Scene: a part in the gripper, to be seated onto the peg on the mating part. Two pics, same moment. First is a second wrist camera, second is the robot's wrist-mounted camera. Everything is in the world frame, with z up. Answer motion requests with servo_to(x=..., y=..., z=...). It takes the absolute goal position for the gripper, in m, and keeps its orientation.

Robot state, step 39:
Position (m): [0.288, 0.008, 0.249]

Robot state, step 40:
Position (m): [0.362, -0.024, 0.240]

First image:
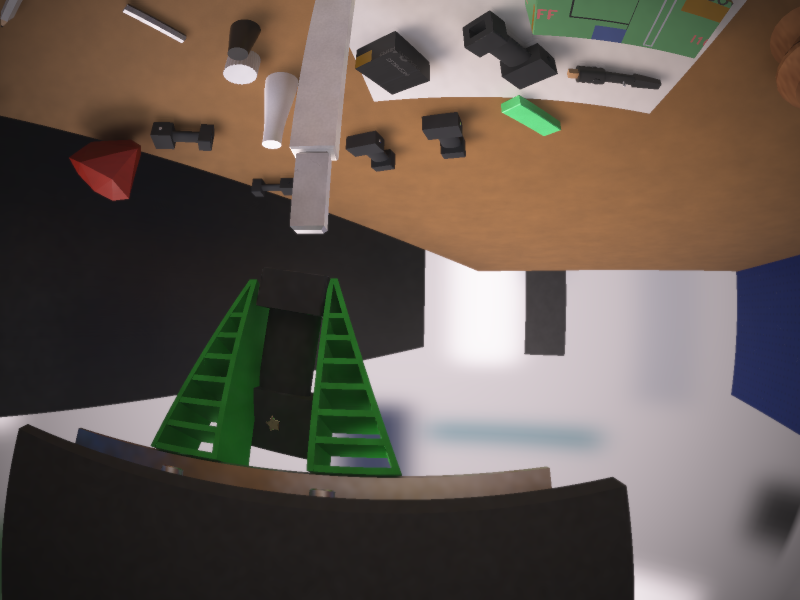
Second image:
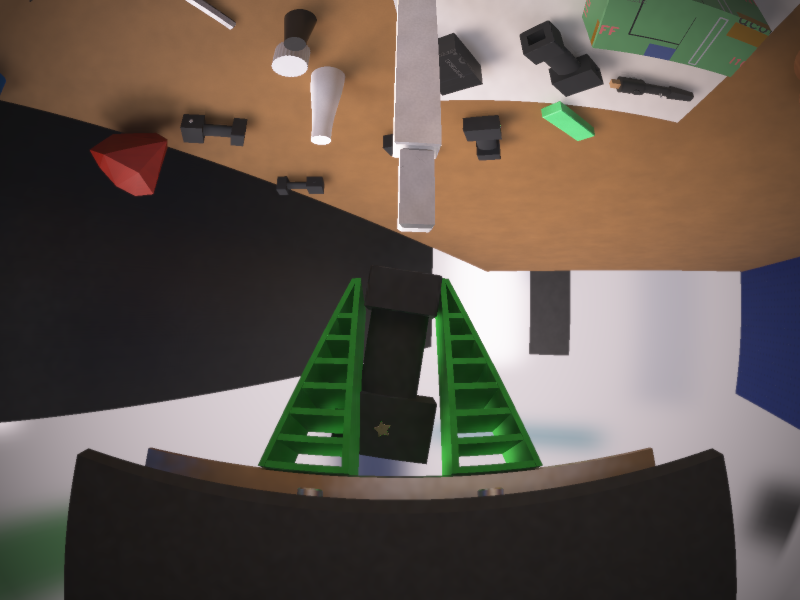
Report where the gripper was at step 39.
[0.288, 0.008, 0.249]
